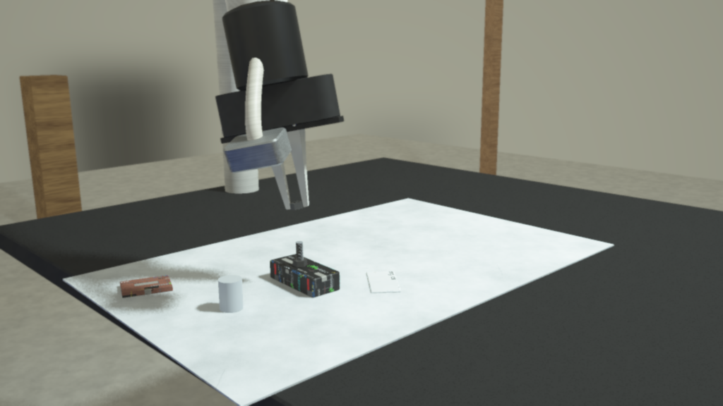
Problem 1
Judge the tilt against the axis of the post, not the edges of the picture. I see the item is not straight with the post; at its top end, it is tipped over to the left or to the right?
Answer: It is tipped to the left.
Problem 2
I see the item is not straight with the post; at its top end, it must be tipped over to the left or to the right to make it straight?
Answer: It must be tipped to the right.
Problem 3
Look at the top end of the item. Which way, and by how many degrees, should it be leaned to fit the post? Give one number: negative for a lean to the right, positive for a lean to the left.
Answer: -9°
